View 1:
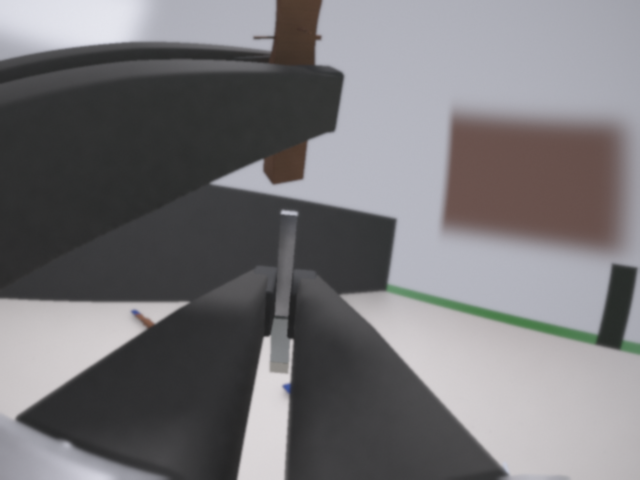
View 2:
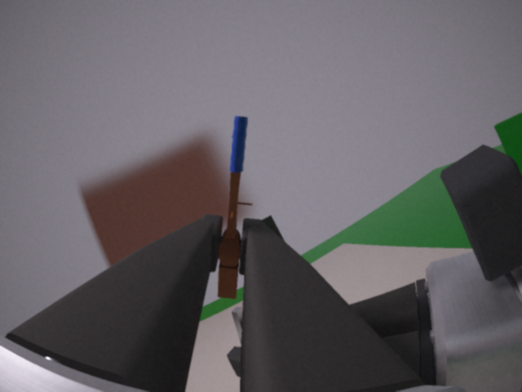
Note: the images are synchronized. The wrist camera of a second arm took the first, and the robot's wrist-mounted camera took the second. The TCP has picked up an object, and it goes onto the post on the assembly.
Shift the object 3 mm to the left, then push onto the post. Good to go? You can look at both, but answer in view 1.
Not yet. That move goes the wrong way. Swing the object's rear end 19° away from the viewer, pivoting on its leading end. Twist it 29° clockwise, as seen from its rear end. Shift the object 3 mm to the right. Then slide it straight on.
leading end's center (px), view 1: [283, 175]
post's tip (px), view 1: [289, 212]
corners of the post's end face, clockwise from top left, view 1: [282, 210], [297, 211], [297, 215], [281, 213]
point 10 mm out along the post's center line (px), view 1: [292, 182]
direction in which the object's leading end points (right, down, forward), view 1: [-0.12, 0.73, 0.67]
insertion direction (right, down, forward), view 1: [-0.11, 0.91, 0.39]
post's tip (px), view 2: [236, 309]
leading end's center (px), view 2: [227, 292]
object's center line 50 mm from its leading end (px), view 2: [234, 190]
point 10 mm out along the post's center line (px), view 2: [232, 292]
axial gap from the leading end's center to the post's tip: 12 mm
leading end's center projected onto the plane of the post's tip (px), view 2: [233, 312]
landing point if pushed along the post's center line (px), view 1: [280, 211]
